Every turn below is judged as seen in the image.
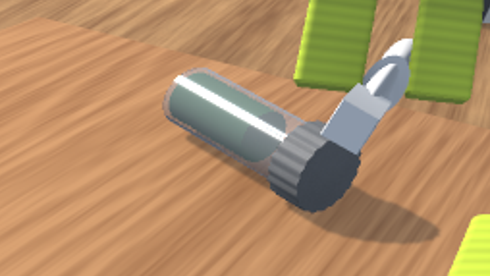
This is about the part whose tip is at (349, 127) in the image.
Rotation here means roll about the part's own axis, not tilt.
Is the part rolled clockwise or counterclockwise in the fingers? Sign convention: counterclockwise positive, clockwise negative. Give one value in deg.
-22.3
